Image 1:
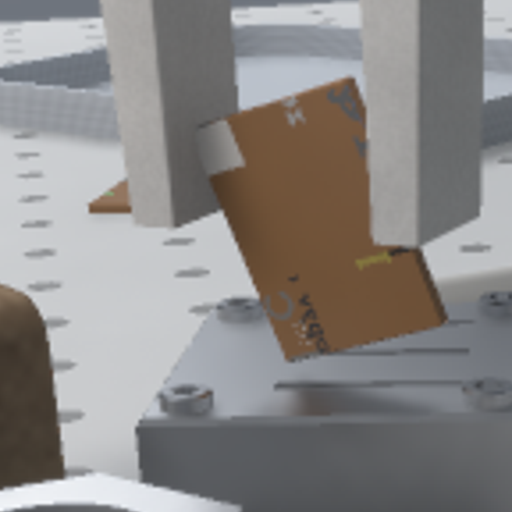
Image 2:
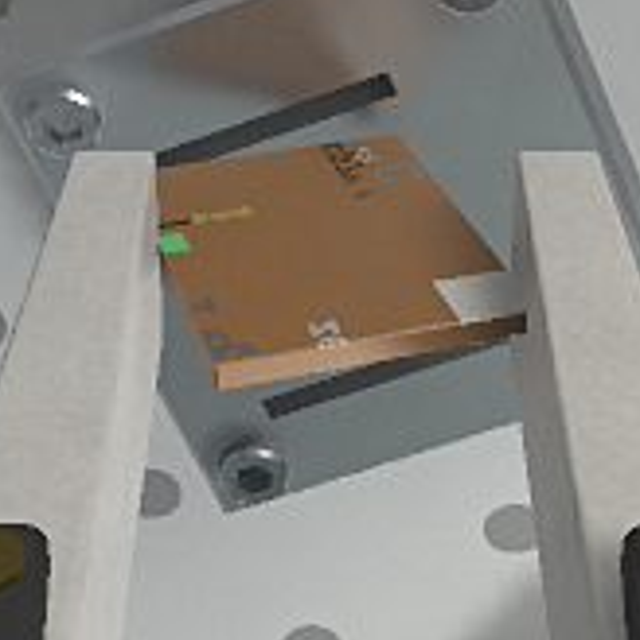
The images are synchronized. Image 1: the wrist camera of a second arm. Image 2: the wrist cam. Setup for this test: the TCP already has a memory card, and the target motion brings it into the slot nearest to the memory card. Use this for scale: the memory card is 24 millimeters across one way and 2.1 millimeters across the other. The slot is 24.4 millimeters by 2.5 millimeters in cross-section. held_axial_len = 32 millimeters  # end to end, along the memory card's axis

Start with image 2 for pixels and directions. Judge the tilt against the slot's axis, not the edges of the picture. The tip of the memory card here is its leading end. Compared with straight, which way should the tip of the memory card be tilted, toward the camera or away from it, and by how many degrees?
Toward the camera, 9°

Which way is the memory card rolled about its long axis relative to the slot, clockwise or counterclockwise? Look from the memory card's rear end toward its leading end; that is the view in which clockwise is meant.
Clockwise

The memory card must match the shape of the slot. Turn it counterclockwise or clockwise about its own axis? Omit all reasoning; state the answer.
Counterclockwise

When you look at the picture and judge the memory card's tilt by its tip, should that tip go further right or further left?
The tip should go further right.
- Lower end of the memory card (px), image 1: (366, 342)
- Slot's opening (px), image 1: (369, 384)
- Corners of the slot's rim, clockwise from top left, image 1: (276, 383), (464, 379), (463, 385), (273, 388)
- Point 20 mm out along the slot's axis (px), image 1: (359, 229)
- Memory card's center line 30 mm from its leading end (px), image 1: (275, 119)
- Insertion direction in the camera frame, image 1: [0.03, 0.92, 0.39]
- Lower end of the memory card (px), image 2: (263, 162)
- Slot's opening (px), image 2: (265, 127)
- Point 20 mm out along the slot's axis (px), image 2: (256, 261)
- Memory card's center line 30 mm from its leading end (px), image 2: (372, 335)
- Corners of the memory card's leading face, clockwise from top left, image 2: (125, 172), (395, 132), (395, 153), (126, 194)
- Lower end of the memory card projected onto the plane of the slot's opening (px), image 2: (265, 129)
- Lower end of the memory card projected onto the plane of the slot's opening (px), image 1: (369, 383)
